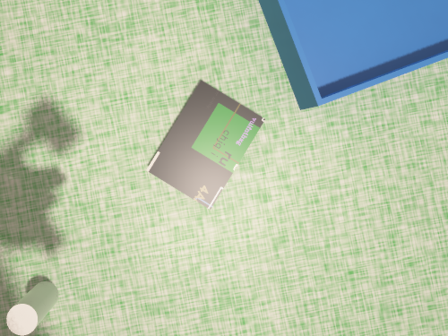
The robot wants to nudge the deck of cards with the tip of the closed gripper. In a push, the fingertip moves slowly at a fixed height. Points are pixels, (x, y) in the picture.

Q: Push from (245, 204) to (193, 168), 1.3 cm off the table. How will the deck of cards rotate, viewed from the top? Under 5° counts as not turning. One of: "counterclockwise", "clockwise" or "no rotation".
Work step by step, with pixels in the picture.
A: In the picture, it goes mostly left.
The center of mass is at (205, 144).
The push's line passes below the center of mass.
Pushing left, below the center of mass, turns it clockwise.
Answer: clockwise
